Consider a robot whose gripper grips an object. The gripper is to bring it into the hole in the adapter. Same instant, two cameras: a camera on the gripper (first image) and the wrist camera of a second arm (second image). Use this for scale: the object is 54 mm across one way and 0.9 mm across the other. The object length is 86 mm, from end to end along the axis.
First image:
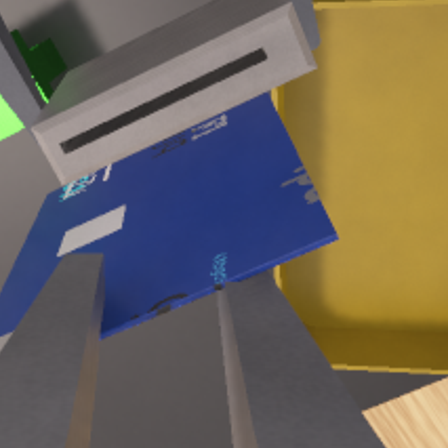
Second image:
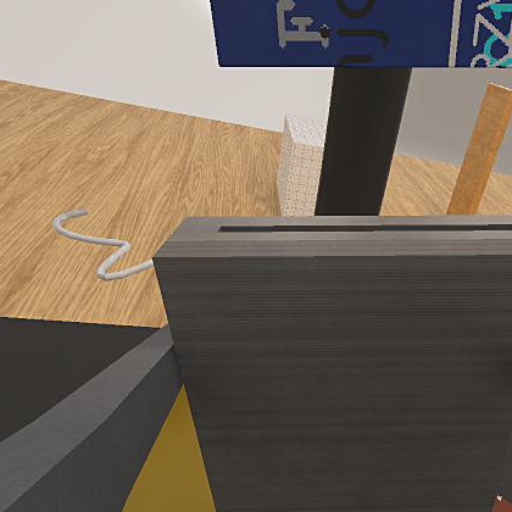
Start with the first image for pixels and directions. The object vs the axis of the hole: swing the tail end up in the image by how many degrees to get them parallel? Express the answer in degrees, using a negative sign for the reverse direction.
0
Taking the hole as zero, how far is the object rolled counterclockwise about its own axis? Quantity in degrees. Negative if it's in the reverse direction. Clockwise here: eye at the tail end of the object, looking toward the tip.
0
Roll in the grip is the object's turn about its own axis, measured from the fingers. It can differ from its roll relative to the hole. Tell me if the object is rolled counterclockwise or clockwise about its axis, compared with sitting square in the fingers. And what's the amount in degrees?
counterclockwise, 26°
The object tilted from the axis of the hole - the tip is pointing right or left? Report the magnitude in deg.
0°
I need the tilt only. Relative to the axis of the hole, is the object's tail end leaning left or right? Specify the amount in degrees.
0°
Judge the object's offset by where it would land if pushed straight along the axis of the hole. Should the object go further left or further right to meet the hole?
right
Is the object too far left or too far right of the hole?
left
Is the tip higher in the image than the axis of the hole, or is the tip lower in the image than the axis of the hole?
lower
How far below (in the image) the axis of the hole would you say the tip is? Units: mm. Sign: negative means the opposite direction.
+4
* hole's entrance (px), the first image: [161, 102]
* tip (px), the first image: [155, 145]
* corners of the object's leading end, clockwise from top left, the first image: [53, 190], [261, 94], [263, 97], [55, 194]
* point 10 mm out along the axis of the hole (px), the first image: [160, 111]
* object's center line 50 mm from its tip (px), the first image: [147, 223]
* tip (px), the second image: [383, 67]
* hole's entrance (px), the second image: [368, 228]
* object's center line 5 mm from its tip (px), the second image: [384, 31]
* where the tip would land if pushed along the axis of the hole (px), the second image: [379, 222]
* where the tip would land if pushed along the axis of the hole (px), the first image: [158, 117]
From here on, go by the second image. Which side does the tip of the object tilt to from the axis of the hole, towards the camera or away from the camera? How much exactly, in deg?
0°
